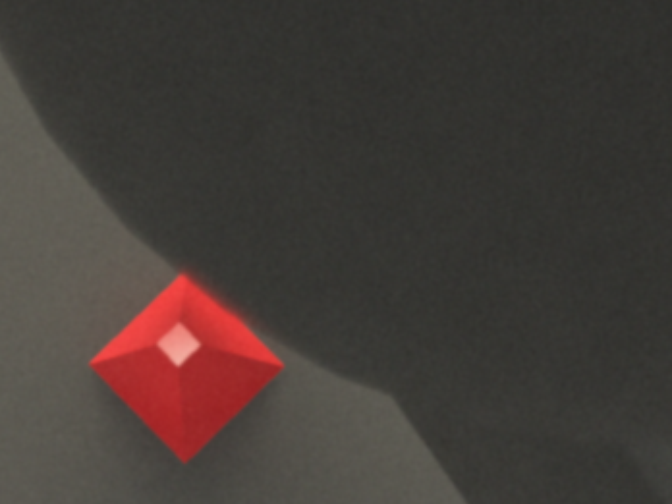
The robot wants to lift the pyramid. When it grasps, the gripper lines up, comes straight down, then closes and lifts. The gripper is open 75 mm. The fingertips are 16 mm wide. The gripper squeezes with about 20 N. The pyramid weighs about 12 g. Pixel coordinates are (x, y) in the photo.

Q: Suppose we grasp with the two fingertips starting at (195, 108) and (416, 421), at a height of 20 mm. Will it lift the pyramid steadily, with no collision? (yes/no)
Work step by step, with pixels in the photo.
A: Way in: clear.
Between the pads: nothing. They close 12 mm to the side of it.
Answer: no
